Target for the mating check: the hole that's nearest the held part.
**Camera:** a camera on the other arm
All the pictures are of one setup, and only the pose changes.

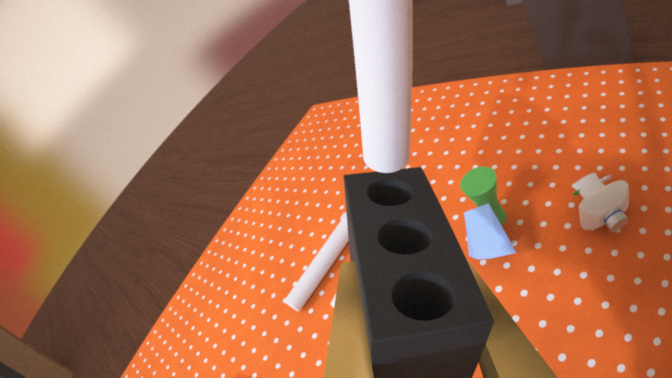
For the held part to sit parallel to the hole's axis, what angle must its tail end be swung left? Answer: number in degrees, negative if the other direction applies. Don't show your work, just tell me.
0

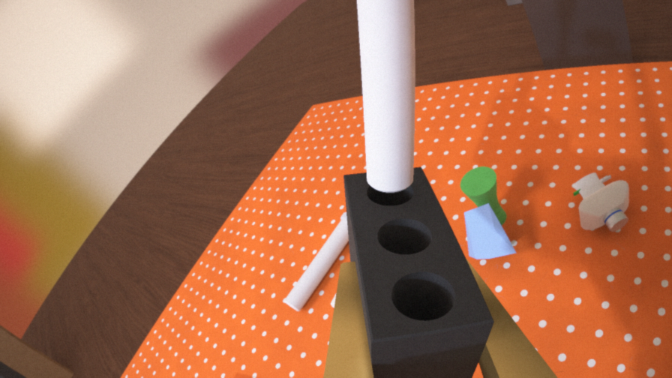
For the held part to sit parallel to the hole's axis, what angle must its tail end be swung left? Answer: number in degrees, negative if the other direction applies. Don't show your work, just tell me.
0

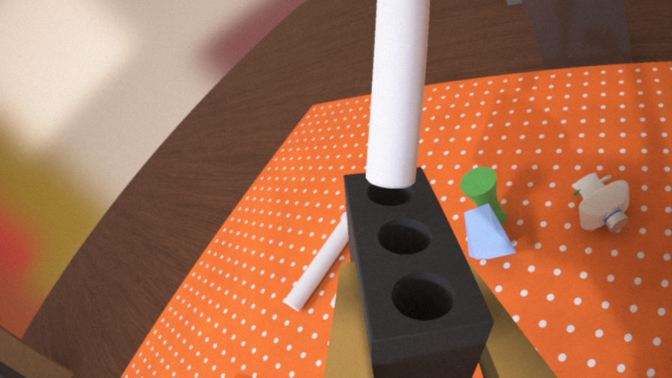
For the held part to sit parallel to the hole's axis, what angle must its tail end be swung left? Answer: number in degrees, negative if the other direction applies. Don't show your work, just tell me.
+5
